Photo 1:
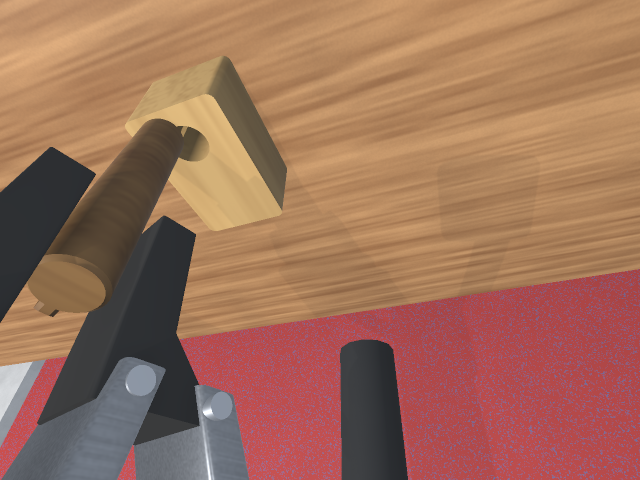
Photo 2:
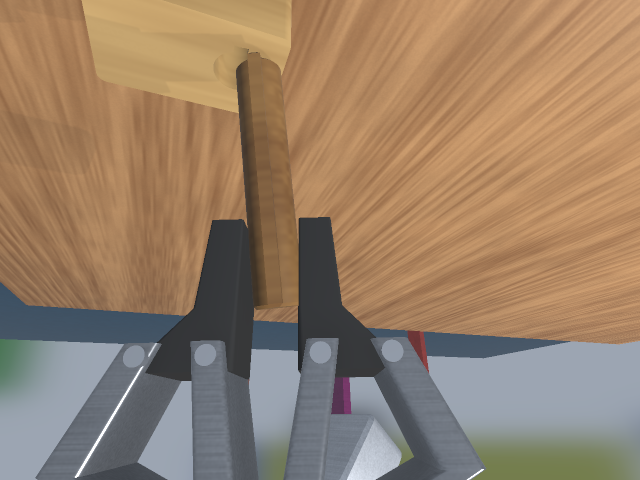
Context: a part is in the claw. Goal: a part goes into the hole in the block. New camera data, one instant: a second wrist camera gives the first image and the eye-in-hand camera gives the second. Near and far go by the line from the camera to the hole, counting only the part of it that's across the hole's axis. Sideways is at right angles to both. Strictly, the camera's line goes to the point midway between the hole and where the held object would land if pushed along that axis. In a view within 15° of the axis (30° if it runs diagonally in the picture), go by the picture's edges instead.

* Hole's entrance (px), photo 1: (188, 144)
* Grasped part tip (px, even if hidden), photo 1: (162, 138)
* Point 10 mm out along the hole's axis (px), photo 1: (180, 162)
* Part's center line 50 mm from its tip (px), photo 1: (110, 220)
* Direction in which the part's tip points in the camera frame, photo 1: [-0.11, -0.58, 0.81]
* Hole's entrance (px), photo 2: (236, 72)
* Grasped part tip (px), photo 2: (258, 70)
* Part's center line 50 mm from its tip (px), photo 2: (272, 229)
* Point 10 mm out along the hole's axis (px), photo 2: (234, 95)
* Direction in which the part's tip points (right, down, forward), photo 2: [-0.11, -0.98, 0.19]
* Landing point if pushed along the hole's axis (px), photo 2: (258, 64)
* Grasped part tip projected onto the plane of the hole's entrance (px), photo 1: (164, 134)
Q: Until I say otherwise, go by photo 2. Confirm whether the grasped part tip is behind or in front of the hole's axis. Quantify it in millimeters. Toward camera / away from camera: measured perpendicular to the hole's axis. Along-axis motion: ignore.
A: In front, 4 mm
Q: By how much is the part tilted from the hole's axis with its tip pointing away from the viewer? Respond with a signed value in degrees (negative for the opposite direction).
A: -12.7
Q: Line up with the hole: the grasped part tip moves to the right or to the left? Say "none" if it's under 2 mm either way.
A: Left
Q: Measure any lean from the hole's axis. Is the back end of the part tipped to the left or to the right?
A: right
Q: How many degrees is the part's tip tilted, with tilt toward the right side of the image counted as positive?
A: -8.4°
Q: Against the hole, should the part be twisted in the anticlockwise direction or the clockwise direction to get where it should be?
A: clockwise
